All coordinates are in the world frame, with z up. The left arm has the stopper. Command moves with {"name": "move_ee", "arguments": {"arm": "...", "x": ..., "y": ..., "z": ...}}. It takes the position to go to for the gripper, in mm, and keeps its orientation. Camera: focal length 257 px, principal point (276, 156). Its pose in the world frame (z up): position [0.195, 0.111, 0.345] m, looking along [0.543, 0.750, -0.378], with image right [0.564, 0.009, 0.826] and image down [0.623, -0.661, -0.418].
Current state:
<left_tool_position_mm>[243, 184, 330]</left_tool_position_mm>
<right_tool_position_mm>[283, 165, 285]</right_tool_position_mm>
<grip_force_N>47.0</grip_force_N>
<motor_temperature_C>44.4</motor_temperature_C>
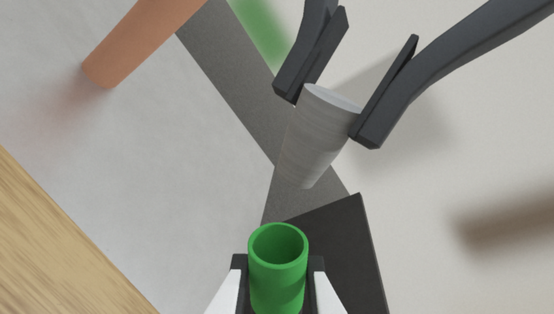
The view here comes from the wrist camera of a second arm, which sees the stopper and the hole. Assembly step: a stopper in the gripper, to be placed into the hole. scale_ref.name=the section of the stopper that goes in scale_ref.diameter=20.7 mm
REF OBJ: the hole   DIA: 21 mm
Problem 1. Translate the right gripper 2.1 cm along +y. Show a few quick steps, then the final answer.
Now at [283, 165, 285]
Move by [0, 21, 0]
x: 283 + 0 = 283
y: 165 + 21 = 186
z: 285 + 0 = 285
So: {"name": "move_ee", "arguments": {"arm": "right", "x": 283, "y": 186, "z": 285}}
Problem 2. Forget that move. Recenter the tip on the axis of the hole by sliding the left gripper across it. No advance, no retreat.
{"name": "move_ee", "arguments": {"arm": "left", "x": 238, "y": 175, "z": 326}}
